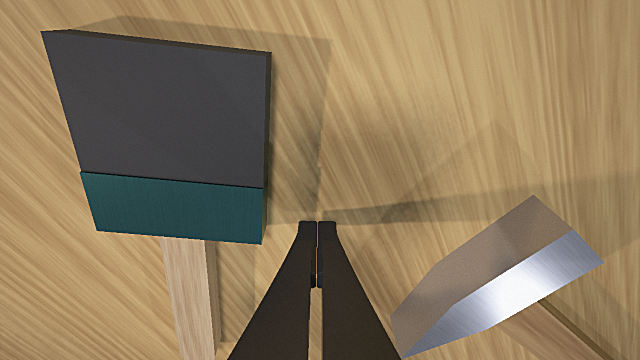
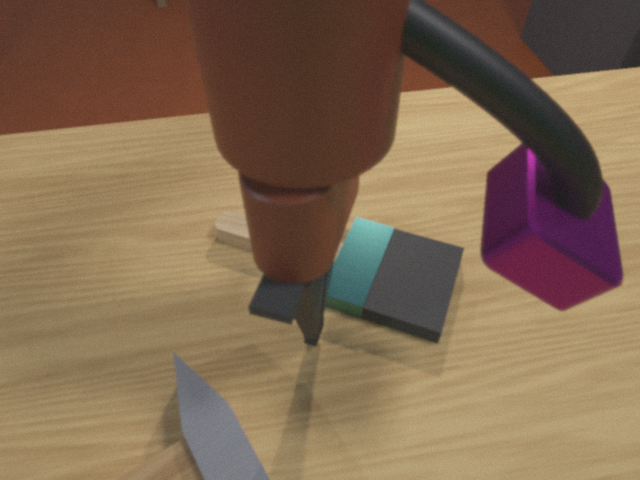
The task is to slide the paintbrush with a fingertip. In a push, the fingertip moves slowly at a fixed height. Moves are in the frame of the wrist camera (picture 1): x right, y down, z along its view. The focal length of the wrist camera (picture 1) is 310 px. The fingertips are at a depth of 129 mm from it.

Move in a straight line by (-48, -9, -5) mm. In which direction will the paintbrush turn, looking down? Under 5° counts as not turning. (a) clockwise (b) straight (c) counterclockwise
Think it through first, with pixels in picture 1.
The push goes from (317, 227) to (198, 207).
In picture 1, it goes mostly left.
The center of mass is at (184, 205).
The push's line passes through the center of mass.
Pushing left, through the center of mass, slides it with almost no turn.
Answer: b
